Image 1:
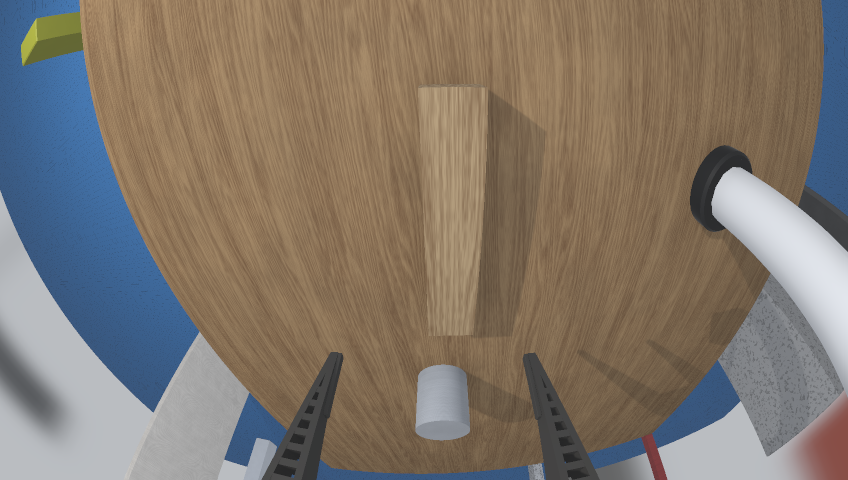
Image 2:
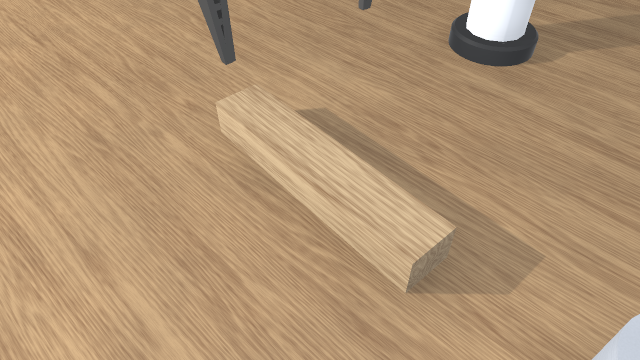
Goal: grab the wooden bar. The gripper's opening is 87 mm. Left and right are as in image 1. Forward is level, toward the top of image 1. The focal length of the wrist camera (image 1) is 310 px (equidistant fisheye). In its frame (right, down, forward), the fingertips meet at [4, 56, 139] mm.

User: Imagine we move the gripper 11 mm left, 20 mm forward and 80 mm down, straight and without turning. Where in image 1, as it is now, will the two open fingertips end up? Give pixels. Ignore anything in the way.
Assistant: [349, 233] and [484, 233]

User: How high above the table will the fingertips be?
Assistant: 51 mm

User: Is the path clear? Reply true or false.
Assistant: true
